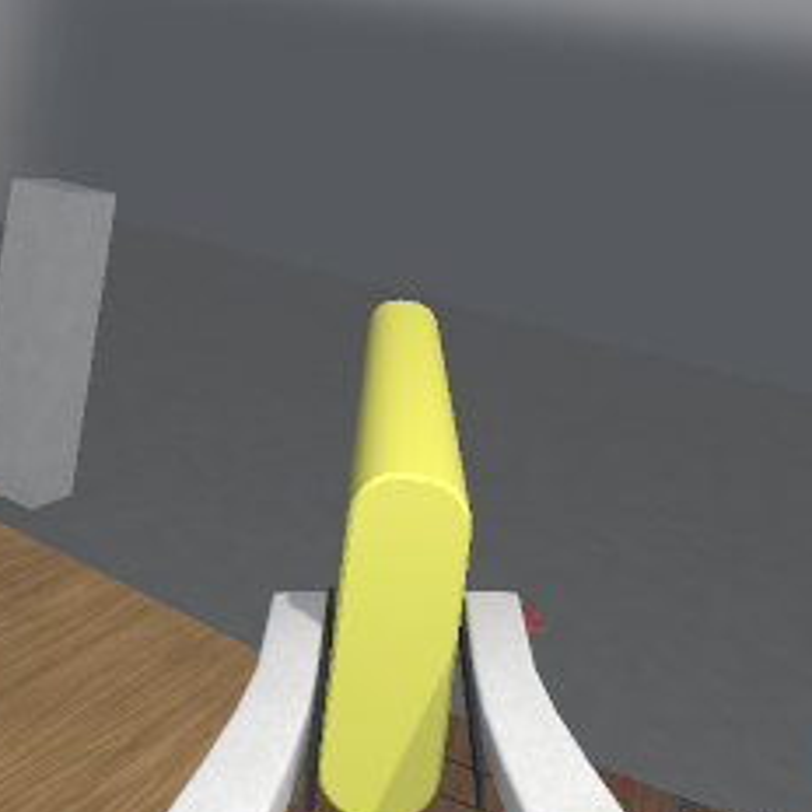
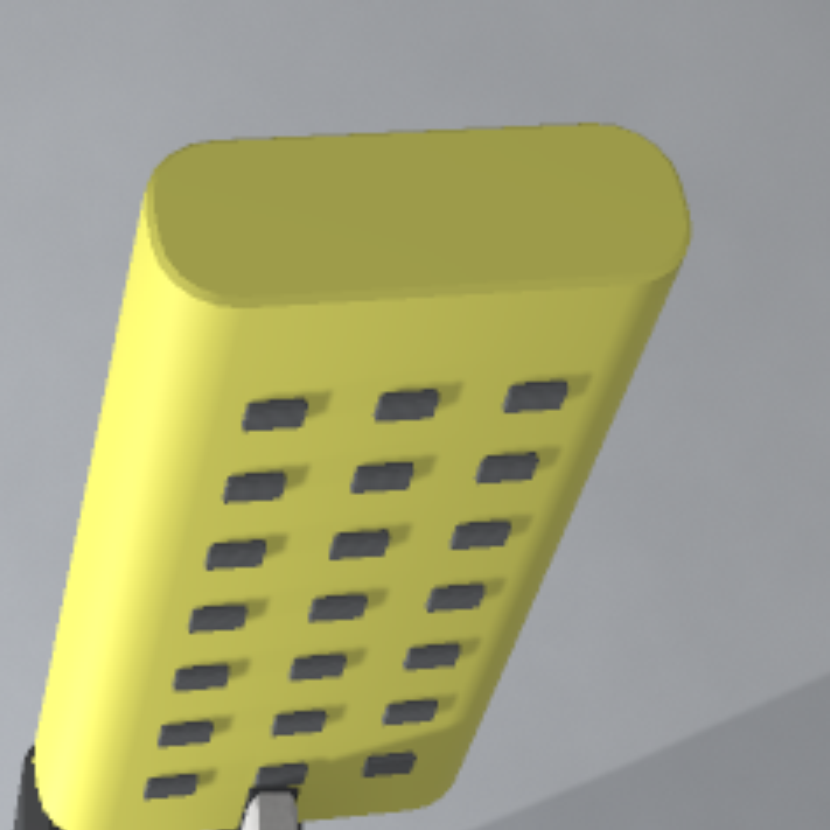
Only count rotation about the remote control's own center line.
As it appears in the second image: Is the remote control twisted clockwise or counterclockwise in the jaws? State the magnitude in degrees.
7° counterclockwise

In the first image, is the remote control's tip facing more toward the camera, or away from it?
Away

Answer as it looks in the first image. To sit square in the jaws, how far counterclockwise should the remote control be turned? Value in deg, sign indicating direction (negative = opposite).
7
